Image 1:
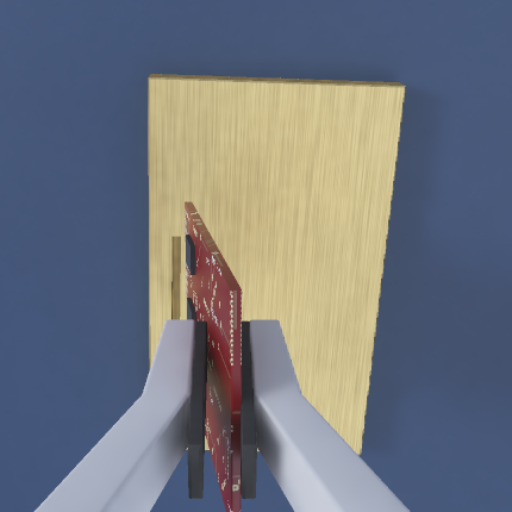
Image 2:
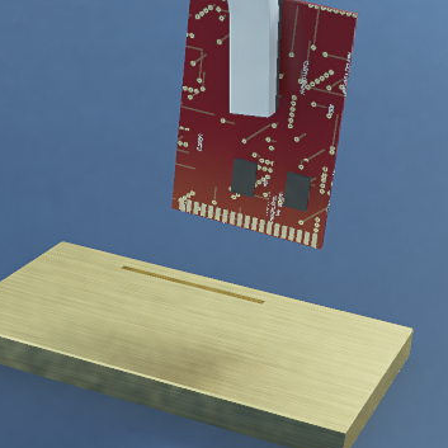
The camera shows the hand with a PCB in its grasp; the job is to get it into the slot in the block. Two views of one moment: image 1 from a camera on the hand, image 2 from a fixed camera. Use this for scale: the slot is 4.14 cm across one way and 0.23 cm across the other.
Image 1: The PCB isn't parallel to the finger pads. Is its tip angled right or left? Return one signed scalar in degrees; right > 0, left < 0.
-9

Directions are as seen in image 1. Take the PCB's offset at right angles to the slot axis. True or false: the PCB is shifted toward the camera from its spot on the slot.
True

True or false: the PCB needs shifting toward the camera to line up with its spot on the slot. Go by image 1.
False

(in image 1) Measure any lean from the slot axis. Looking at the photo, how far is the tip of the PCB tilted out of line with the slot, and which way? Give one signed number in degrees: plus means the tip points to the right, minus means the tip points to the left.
-8°

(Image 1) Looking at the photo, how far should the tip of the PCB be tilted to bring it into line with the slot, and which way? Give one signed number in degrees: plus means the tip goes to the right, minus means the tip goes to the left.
8°

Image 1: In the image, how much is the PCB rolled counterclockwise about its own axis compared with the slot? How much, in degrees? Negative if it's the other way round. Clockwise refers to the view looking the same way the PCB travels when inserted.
2

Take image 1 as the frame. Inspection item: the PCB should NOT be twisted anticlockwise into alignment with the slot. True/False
True

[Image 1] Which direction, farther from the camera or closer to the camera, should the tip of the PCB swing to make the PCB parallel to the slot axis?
Closer
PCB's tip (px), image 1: (189, 288)
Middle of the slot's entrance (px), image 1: (175, 311)
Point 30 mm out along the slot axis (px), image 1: (168, 364)
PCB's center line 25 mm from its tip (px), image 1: (203, 328)
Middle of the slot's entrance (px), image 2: (191, 284)
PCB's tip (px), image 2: (245, 227)
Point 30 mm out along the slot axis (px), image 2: (201, 178)
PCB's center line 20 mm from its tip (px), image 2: (254, 158)
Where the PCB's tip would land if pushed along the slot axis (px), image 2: (237, 303)
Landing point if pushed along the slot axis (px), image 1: (192, 258)
